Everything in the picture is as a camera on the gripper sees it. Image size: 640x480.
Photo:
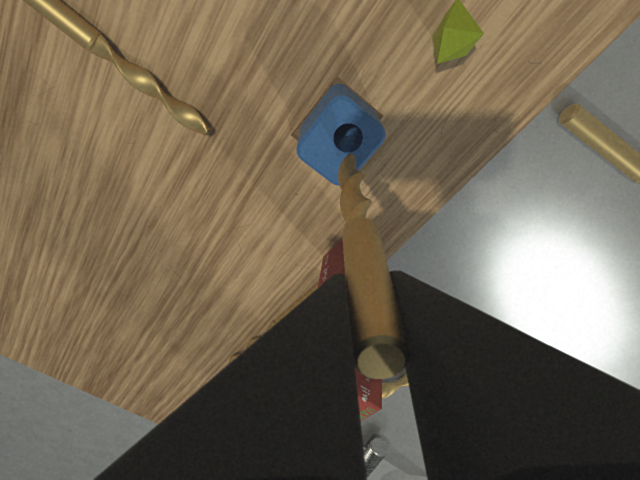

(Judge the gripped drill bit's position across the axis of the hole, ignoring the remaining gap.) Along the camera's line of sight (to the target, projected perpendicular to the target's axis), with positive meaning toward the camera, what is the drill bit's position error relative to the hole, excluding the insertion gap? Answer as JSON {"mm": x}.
{"mm": -9.6}
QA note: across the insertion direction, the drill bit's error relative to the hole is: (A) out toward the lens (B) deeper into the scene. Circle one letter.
B
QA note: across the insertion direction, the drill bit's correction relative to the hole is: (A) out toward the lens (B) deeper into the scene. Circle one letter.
A
